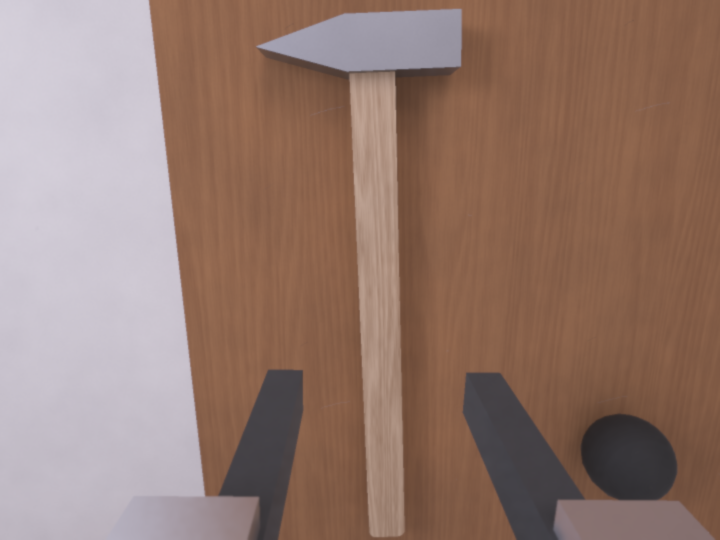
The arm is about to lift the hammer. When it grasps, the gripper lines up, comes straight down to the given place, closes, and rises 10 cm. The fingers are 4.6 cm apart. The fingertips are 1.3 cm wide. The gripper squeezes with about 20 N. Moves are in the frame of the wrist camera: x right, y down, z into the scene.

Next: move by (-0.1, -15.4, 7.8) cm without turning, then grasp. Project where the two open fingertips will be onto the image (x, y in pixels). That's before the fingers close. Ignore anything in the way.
(322, 7) and (423, 10)

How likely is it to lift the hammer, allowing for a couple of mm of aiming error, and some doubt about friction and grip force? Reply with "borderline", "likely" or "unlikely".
unlikely

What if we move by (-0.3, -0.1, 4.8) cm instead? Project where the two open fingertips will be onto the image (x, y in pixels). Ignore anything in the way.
(311, 353) and (428, 355)

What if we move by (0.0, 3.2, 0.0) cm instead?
(303, 499) and (463, 500)
